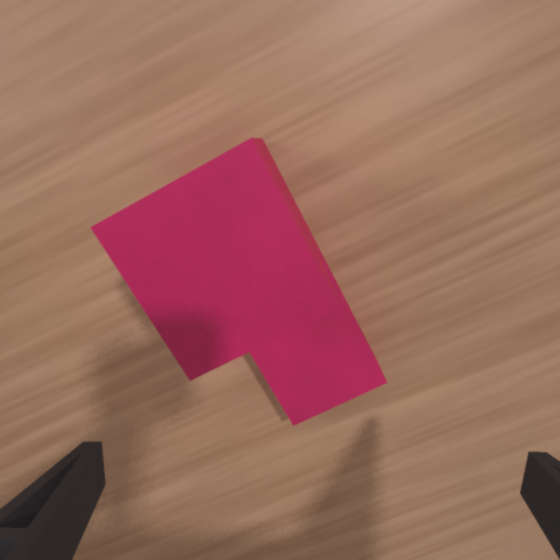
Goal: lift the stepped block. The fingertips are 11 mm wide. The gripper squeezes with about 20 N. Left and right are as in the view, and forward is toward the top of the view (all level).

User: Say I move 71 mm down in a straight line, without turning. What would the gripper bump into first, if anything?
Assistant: Nothing
